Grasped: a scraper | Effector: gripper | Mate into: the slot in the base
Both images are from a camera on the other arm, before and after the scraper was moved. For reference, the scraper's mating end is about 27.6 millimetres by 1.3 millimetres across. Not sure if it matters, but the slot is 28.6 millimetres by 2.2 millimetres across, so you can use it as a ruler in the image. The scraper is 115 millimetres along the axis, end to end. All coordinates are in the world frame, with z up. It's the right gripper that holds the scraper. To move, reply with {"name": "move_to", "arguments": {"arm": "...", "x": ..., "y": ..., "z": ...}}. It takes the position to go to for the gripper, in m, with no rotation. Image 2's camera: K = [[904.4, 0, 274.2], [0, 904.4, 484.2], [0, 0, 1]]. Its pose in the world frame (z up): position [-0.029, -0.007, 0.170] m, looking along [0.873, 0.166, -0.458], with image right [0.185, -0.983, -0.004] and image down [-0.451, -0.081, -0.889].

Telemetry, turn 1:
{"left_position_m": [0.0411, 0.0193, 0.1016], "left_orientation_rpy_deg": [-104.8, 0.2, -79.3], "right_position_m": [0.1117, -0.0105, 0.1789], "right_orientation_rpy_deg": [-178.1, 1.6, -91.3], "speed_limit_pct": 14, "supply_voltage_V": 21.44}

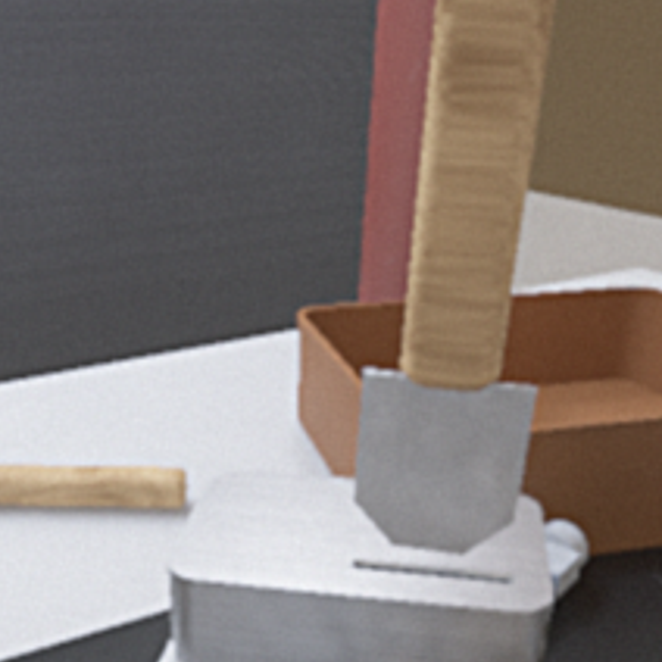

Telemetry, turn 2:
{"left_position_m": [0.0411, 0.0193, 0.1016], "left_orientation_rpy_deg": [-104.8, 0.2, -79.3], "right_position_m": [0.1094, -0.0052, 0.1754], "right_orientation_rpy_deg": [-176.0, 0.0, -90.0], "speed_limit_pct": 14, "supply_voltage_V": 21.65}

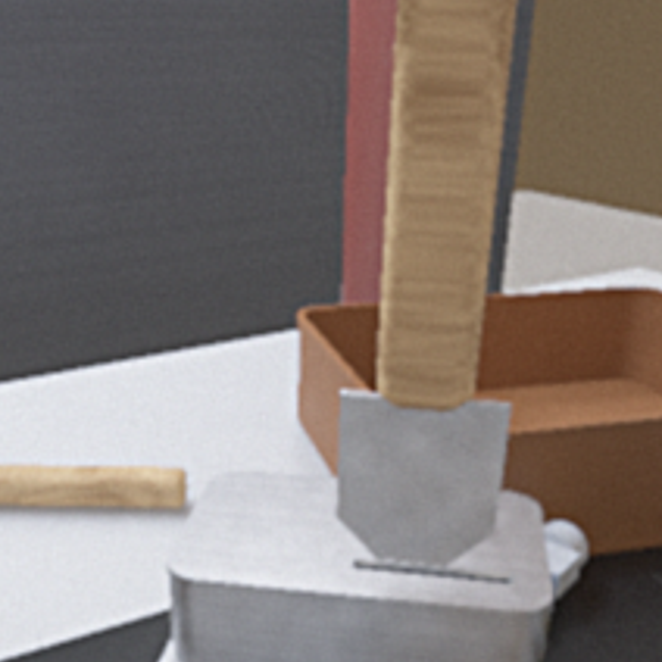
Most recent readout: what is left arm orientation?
[-104.8, 0.2, -79.3]
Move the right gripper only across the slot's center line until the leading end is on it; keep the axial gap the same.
{"name": "move_to", "arguments": {"arm": "right", "x": 0.1152, "y": -0.0091, "z": 0.1754}}
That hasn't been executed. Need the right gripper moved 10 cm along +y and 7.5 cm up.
{"name": "move_to", "arguments": {"arm": "right", "x": 0.1094, "y": 0.0948, "z": 0.2504}}
